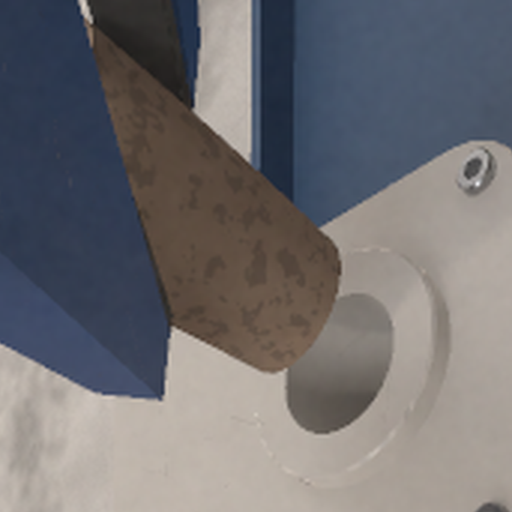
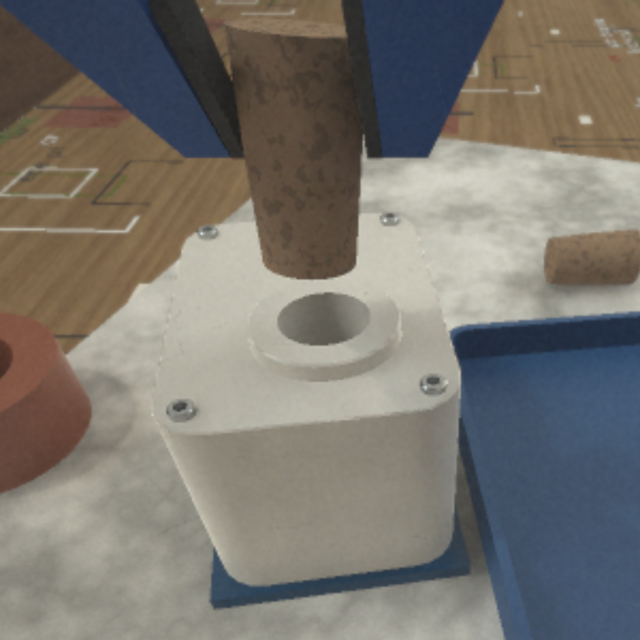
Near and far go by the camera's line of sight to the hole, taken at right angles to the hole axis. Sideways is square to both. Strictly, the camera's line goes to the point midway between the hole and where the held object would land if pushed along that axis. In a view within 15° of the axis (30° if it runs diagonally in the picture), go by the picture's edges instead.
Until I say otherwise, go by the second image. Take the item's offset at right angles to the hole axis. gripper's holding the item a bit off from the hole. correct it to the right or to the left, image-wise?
to the right
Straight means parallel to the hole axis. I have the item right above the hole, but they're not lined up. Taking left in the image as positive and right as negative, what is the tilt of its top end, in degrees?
-6°
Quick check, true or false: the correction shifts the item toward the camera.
False
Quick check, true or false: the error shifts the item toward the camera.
True
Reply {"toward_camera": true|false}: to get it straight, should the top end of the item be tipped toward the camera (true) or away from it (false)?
{"toward_camera": true}
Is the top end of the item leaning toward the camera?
No
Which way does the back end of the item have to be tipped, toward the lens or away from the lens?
Toward the lens
